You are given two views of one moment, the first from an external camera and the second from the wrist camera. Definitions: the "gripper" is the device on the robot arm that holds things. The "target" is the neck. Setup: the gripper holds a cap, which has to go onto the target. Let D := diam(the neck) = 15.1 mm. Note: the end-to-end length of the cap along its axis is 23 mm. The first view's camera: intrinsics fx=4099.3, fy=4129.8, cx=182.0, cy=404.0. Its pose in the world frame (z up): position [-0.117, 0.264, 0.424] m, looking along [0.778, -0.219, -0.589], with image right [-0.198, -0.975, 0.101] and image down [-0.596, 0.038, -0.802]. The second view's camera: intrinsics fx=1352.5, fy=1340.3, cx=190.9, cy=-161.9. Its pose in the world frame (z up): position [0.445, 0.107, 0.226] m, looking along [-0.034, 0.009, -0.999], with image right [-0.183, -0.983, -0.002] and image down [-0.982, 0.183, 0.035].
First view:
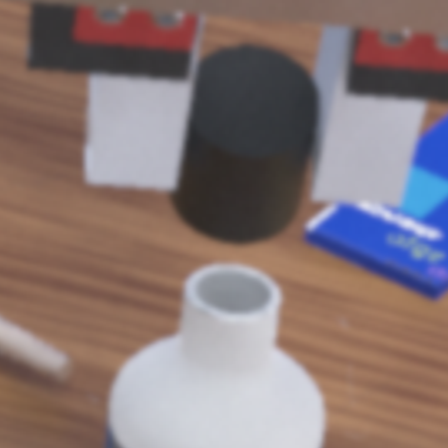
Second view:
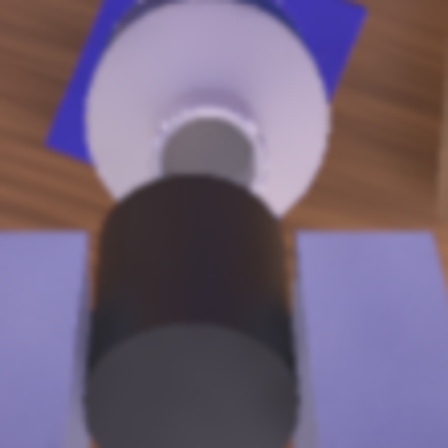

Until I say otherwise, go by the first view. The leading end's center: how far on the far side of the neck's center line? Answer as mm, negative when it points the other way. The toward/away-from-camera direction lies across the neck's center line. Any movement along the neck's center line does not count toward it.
-4
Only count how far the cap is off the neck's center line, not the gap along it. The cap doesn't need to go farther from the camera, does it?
Yes, it does.
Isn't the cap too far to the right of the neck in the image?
No
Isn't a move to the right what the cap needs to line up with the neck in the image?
Yes
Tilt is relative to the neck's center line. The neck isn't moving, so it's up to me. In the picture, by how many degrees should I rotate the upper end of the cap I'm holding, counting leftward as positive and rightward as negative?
2°
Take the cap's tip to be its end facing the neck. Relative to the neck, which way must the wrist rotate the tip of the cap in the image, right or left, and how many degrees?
Right, 2 degrees
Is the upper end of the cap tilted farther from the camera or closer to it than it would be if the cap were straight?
closer
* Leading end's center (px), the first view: [234, 190]
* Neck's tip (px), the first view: [233, 291]
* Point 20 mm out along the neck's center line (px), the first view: [246, 185]
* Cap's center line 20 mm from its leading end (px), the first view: [249, 112]
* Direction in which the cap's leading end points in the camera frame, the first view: [-0.10, 0.54, 0.84]
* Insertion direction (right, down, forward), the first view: [-0.10, 0.80, 0.59]
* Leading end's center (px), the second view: [191, 248]
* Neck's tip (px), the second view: [208, 164]
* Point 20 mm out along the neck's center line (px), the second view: [210, 213]
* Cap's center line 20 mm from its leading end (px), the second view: [191, 383]
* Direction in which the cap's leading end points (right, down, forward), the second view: [0.00, -0.39, 0.92]
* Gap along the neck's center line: 21 mm
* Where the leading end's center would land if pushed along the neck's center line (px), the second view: [191, 191]
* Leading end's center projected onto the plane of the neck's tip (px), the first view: [220, 303]
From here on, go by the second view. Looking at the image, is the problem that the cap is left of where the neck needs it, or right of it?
It's left of it.
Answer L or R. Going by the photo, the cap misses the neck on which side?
L
